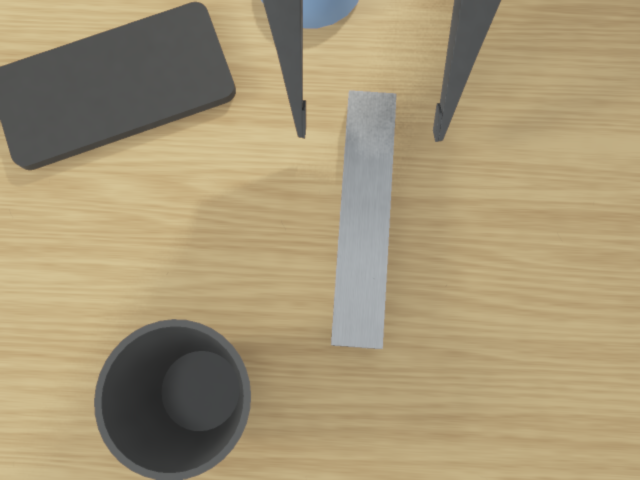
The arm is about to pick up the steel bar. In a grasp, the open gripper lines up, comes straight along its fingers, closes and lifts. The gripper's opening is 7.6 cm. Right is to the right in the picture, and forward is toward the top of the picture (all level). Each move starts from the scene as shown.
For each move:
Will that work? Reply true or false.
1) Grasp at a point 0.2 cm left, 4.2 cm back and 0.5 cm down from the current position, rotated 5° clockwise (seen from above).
true
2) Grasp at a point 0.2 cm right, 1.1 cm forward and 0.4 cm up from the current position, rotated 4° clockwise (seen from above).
false
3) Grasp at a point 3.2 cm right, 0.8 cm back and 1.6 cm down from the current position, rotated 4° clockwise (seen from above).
false
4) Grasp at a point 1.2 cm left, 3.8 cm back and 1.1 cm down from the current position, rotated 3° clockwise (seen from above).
true
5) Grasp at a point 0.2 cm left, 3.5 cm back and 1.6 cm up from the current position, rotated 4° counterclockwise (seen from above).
false
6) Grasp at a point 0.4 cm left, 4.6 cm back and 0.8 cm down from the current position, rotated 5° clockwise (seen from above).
true
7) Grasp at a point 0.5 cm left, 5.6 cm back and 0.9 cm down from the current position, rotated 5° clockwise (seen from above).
true
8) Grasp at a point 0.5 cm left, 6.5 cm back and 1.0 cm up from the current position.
false
